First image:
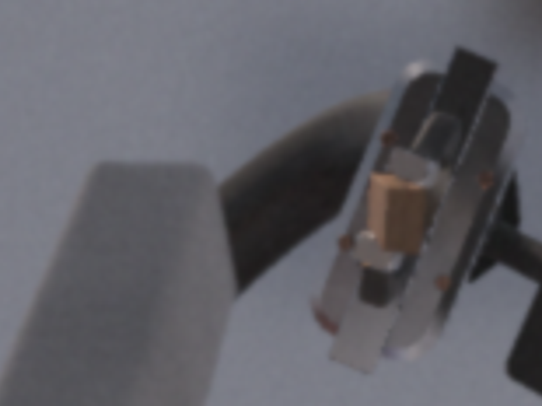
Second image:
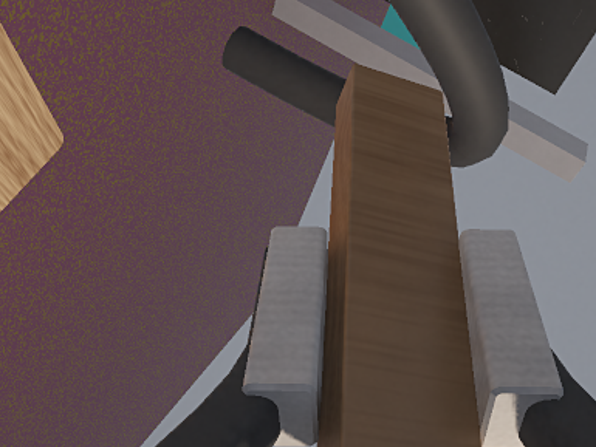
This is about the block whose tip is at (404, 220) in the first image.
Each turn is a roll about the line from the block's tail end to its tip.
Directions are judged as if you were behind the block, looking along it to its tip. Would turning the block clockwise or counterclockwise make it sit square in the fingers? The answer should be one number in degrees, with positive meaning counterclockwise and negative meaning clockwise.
19

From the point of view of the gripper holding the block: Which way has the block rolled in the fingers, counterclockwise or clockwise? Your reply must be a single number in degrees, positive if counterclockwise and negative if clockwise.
-19

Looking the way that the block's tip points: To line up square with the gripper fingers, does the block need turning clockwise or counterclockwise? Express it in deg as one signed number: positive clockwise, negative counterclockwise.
-19
